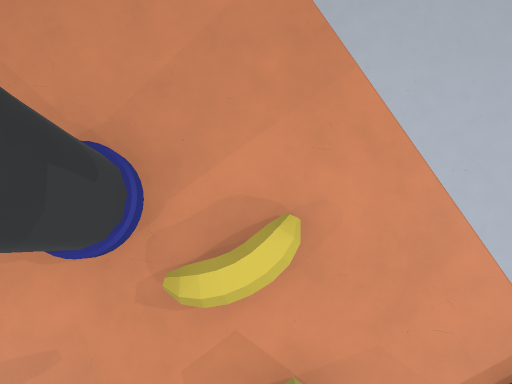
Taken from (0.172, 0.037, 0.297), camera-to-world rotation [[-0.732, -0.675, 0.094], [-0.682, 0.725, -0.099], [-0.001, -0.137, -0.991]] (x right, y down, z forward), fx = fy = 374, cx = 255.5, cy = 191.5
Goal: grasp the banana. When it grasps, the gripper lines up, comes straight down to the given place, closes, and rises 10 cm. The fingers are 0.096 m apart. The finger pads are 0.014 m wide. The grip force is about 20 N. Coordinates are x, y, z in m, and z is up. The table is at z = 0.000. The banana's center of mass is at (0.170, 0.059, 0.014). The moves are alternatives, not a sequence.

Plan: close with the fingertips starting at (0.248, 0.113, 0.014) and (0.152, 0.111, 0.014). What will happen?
A finger catches its edge, and pushes it aside.

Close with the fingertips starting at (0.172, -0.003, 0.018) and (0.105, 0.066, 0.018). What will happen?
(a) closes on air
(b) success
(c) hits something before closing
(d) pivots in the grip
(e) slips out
e

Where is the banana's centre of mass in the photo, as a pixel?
(238, 267)
